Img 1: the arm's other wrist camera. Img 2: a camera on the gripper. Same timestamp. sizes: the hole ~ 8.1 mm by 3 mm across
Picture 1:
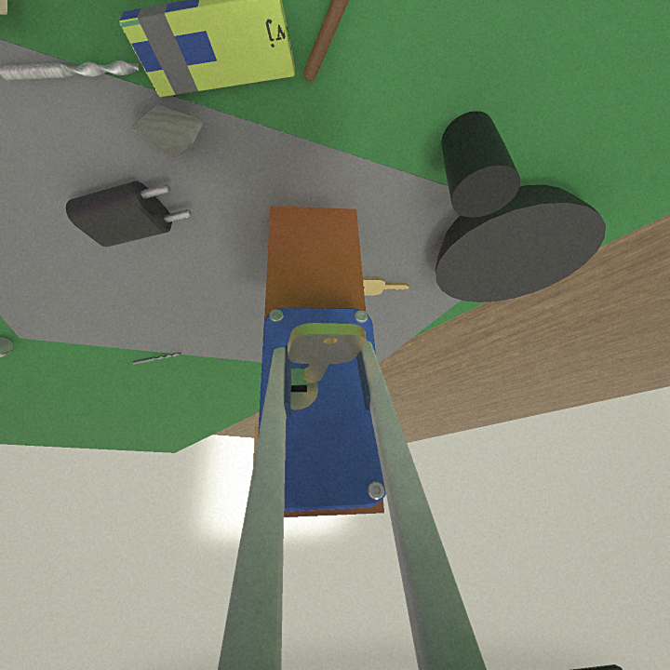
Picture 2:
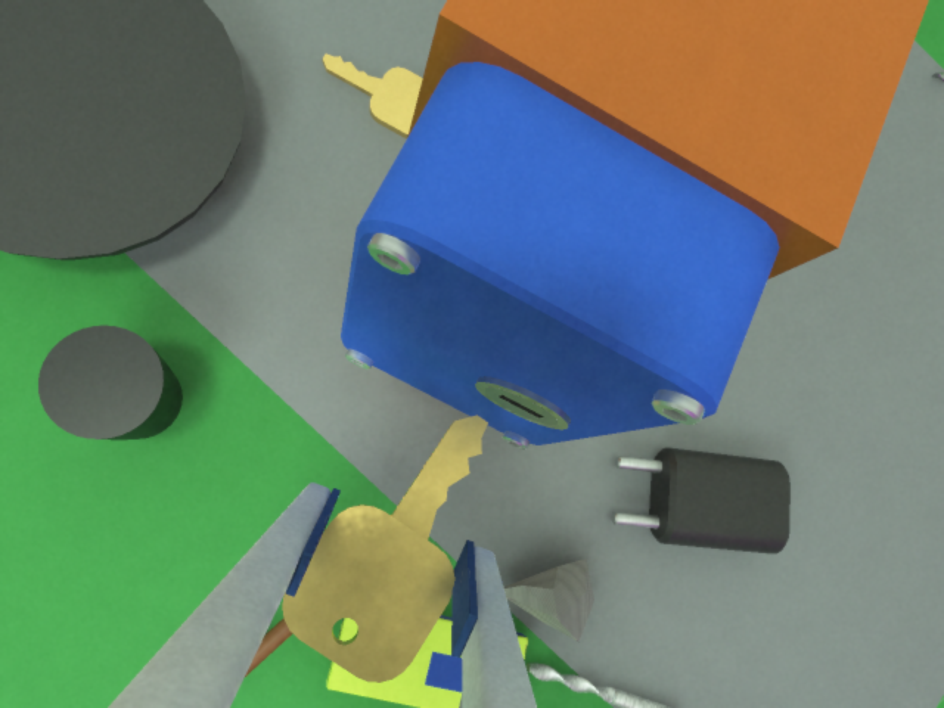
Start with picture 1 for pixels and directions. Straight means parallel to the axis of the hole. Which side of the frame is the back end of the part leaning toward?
Right
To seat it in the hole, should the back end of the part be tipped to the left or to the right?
left
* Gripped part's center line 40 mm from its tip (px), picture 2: (344, 630)
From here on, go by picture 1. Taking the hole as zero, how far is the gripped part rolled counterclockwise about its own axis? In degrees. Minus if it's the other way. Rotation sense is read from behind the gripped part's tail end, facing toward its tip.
3
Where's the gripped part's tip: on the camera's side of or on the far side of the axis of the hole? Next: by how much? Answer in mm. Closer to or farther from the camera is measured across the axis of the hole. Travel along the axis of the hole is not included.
Far side, 2 mm
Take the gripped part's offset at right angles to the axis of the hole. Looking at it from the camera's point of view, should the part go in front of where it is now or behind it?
front
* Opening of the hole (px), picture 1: (296, 388)
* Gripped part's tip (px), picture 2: (481, 419)
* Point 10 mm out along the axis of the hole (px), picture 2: (496, 459)
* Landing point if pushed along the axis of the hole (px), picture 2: (493, 394)
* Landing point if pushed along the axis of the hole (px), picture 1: (308, 383)
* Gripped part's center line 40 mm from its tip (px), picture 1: (330, 335)
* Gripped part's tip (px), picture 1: (309, 380)
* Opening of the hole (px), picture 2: (521, 406)
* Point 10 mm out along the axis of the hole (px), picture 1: (296, 380)
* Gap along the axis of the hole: 5 mm
